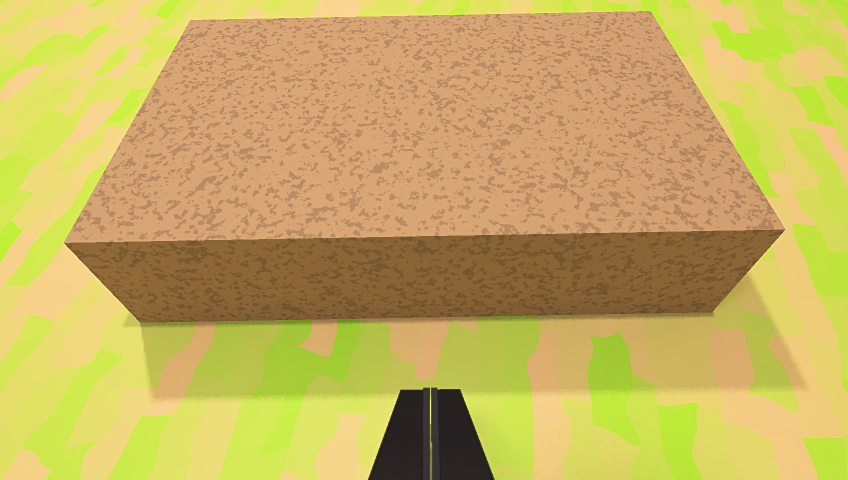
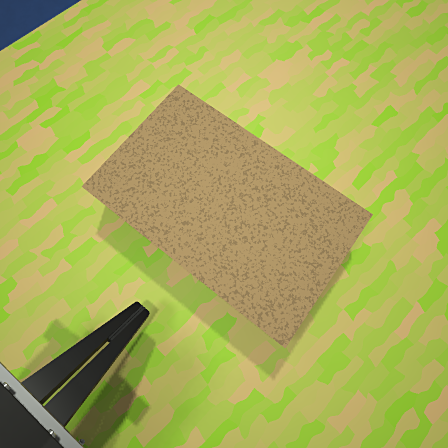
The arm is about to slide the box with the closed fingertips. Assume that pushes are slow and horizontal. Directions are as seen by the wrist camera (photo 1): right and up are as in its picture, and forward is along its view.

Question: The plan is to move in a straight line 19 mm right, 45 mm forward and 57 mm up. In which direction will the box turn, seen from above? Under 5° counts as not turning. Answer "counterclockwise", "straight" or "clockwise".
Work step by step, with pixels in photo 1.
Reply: The push goes from [430, 400] to [484, 190].
In photo 1, it goes mostly up.
The center of mass is at [422, 150]. Projected to the push's height, it's at [422, 122].
The push's line passes right of the center of mass.
Pushing up, right of the center of mass, turns it counterclockwise.
Answer: counterclockwise
